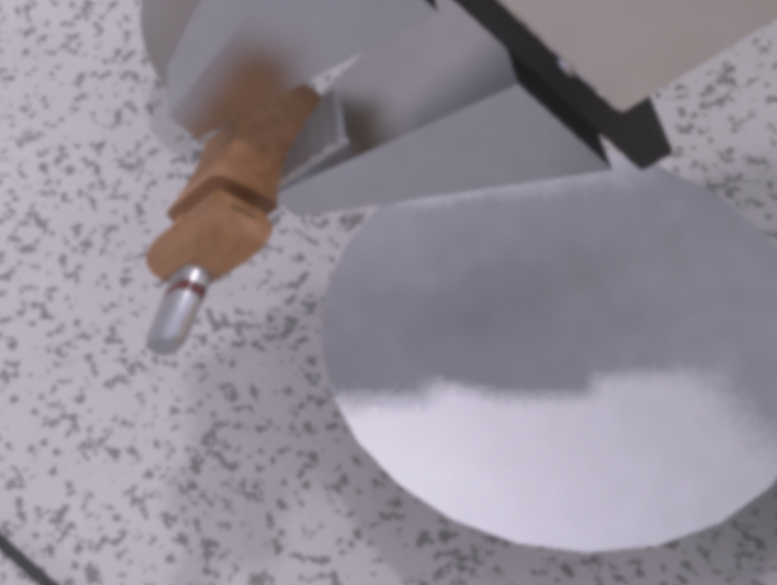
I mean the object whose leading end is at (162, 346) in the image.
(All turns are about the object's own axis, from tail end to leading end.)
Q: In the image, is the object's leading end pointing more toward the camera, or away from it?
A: toward

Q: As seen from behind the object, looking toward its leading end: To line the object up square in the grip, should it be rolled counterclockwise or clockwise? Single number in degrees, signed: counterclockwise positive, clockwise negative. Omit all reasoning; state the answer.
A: 20
